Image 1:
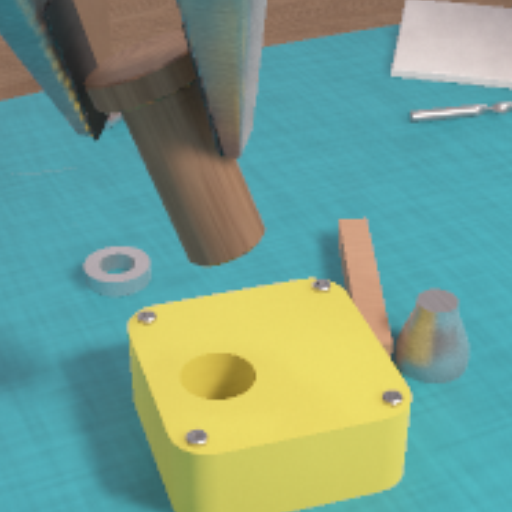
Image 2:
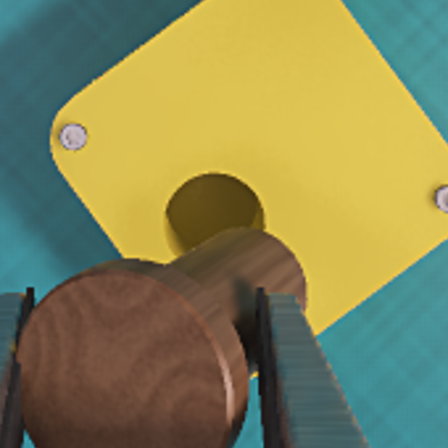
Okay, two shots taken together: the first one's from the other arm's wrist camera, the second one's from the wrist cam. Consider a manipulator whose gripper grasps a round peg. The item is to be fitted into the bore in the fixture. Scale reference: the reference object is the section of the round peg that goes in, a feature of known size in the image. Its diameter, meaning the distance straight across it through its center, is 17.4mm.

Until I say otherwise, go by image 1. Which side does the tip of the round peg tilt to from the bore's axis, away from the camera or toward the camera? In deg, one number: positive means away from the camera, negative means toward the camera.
-7
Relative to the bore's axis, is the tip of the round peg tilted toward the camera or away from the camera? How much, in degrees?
Toward, 7°
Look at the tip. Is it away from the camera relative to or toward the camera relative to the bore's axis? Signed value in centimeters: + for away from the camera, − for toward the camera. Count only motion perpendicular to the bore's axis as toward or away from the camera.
-0.3
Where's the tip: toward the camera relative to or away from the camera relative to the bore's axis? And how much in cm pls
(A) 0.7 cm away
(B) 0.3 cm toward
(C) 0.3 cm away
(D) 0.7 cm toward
B
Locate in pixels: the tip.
[227, 246]
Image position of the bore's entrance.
[217, 375]
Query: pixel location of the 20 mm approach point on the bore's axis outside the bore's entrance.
[216, 305]
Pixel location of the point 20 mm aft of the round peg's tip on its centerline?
[191, 164]
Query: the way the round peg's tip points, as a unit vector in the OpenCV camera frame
[0.37, 0.77, 0.52]
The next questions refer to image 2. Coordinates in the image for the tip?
[249, 287]
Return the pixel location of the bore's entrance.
[214, 223]
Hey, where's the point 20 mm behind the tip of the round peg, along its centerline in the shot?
[200, 326]
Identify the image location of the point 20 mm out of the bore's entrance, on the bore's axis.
[218, 247]
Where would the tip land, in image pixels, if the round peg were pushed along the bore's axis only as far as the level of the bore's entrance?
[236, 235]
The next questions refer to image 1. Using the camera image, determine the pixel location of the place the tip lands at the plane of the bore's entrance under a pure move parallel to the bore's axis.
[230, 384]
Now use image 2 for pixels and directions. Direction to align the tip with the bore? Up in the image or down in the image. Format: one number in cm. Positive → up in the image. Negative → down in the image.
0.2
